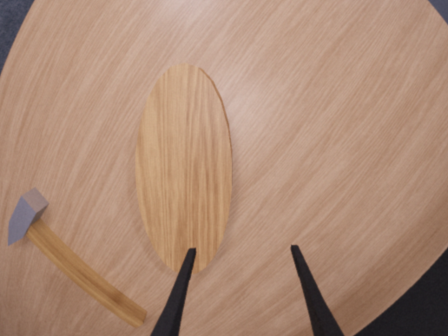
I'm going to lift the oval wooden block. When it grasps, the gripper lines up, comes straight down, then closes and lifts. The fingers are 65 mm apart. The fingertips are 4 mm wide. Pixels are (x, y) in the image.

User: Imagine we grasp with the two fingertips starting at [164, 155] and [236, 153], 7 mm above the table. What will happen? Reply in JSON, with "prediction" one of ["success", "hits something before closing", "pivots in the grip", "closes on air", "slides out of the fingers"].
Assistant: {"prediction": "hits something before closing"}
